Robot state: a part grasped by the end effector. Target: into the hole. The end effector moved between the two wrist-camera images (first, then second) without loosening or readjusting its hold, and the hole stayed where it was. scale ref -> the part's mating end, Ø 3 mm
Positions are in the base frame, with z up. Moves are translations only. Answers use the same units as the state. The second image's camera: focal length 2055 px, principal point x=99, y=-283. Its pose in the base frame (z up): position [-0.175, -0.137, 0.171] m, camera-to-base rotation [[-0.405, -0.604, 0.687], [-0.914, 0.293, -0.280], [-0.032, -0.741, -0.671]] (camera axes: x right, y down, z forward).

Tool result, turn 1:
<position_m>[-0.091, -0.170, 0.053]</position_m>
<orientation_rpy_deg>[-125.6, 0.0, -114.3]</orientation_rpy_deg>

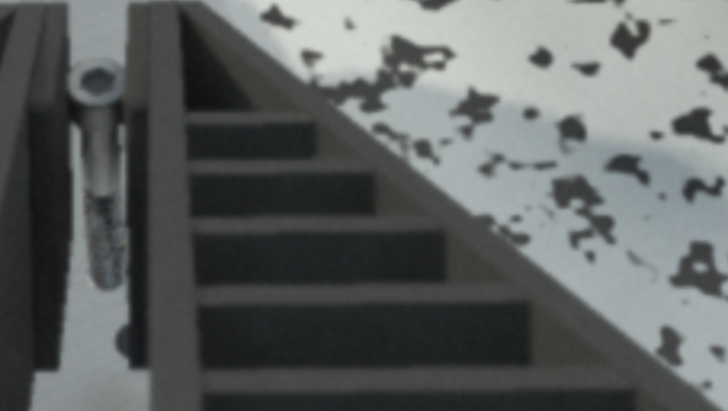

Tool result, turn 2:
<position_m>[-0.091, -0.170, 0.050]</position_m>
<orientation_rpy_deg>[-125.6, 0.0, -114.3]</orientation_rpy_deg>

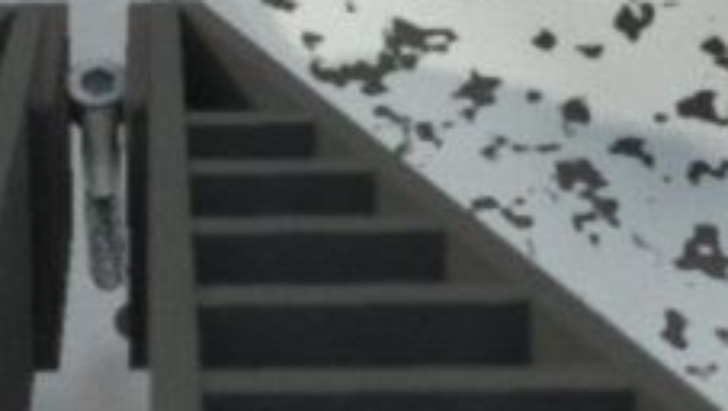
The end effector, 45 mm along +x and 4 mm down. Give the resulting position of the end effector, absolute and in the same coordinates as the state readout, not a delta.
[-0.046, -0.170, 0.046]
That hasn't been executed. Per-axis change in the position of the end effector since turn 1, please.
[0.000, 0.000, -0.003]
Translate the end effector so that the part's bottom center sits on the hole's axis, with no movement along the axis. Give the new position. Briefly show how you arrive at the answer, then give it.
Now at [-0.091, -0.170, 0.050]
Move by [-0.001, -0.002, 0.000]
x: -0.091 - 0.001 = -0.092
y: -0.170 - 0.002 = -0.172
z: 0.050 + 0.000 = 0.050
Answer: [-0.092, -0.172, 0.050]
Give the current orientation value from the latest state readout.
[-125.6, 0.0, -114.3]
